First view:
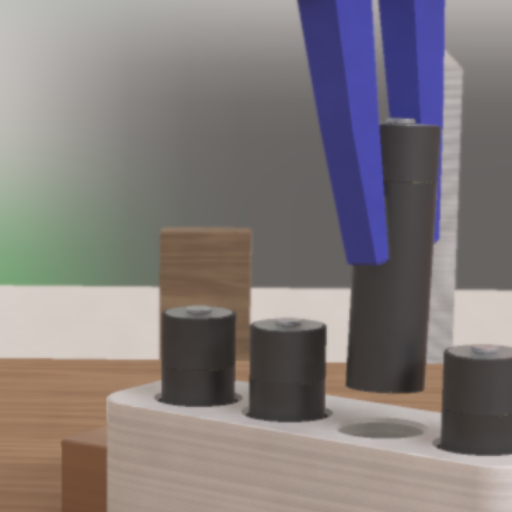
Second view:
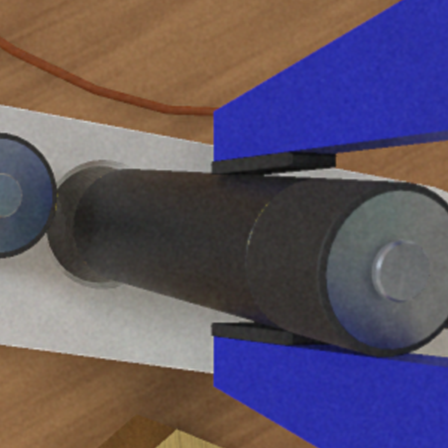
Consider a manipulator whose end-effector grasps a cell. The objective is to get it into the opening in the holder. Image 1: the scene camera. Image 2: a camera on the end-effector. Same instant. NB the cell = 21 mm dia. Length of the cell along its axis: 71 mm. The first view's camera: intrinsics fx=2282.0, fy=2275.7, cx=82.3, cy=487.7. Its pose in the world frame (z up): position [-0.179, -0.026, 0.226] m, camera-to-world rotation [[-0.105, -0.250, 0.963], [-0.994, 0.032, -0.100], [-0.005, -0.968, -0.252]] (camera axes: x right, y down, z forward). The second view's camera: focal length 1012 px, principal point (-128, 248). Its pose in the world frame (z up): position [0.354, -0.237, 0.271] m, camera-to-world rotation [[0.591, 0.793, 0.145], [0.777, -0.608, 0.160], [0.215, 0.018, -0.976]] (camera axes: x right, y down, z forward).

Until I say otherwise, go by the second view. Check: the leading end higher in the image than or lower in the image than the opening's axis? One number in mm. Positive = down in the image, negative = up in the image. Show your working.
Leading end at (125, 225), opening at (103, 224)
Gap along the axis ≈ 10.8 mm
Pushed straight in, it lands at (100, 225)
Its miss has a component of 0.9 px down in the image
Scale that way ≈ 5.1 px/mm
Offset = 0.9 / 5.1 = 0.2 mm
Answer: 0.2

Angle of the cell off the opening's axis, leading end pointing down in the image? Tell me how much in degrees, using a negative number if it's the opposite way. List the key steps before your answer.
Leading end at (125, 225)
50 mm back along its center line: (292, 253)
If it were straight, that would be at (292, 223)
The difference has a component of 29.6 px down in the image
At about 7.28 px/mm, that's 29.6 / 7.28 = 4.1 mm
Its rear end leans asin(4.1 / 50) = 5° that way, so its leading end points up in the image
Answer: -5

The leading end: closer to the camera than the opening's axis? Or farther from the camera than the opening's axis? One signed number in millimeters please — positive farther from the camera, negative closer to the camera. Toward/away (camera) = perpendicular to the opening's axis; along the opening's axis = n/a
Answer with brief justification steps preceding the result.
The second view: leading end at (125, 225), opening at (103, 224)
The first view: leading end at (384, 388), opening at (381, 427)
Let g be the gap along the axis, d the offset away from the second view's camera, and s the offset downward in the second view
s ≈ 0.2 mm
In the second view it looks 4.0 mm out along the axis: 0.43 g + 0.9 d = 4.0
In the first view it looks 10.5 mm out along the axis: 0.97 g + 0.09 d + 0.21 s = 10.5
Solving: g = 10.9 mm, d = -0.7 mm
Answer: -0.7

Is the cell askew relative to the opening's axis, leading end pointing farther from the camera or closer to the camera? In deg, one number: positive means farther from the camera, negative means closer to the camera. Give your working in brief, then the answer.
Leading end at (125, 225)
50 mm back along its center line: (292, 253)
If it were straight, that would be at (292, 223)
The difference has a component of 0.2 px farther from the camera
At about 6.46 px/mm, that's 0.2 / 6.46 = 0.0 mm
Its rear end leans asin(0.0 / 50) = 0° that way
Answer: 0
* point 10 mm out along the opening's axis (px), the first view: (382, 391)
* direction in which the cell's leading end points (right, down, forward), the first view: [-0.04, 0.98, 0.18]
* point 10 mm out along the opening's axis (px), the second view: (126, 224)
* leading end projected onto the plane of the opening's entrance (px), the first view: (383, 428)
